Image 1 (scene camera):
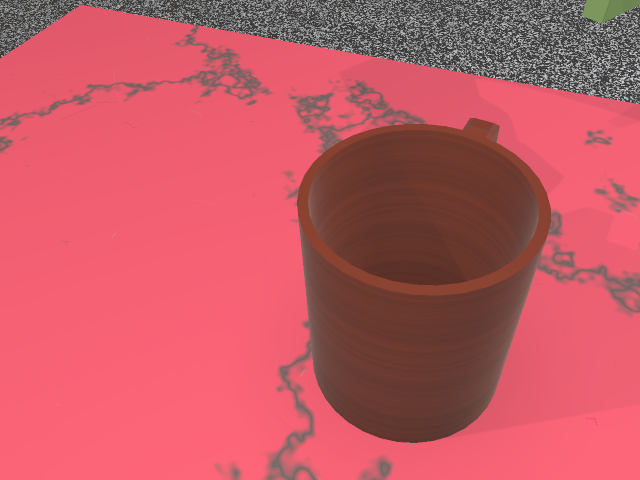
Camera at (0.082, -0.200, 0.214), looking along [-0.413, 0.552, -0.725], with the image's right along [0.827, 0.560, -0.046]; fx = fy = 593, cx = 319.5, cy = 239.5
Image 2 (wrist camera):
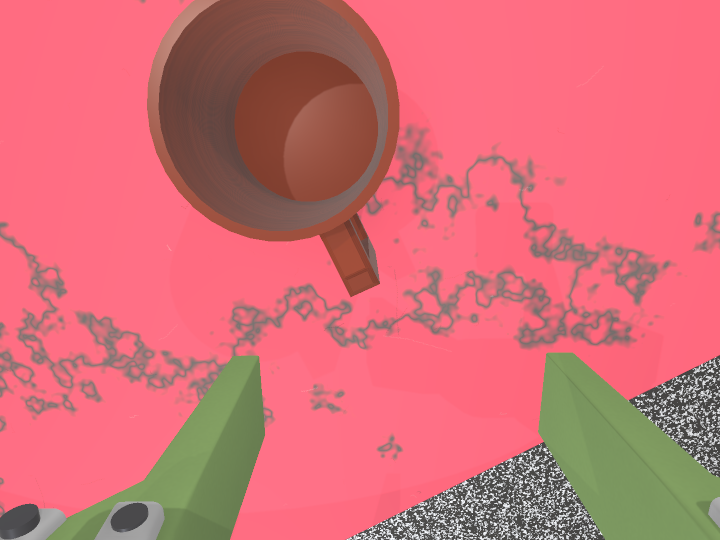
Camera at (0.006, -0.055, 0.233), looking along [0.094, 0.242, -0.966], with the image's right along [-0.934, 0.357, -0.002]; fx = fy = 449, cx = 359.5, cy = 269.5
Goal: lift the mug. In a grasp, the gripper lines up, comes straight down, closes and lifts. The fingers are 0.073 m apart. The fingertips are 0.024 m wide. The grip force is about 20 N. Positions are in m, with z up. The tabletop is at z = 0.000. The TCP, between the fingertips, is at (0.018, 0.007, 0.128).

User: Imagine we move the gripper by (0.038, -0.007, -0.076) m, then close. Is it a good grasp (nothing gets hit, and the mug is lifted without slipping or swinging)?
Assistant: No.

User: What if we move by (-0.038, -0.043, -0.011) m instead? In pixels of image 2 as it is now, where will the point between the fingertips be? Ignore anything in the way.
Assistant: (485, 183)

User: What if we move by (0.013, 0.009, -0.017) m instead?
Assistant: (367, 403)
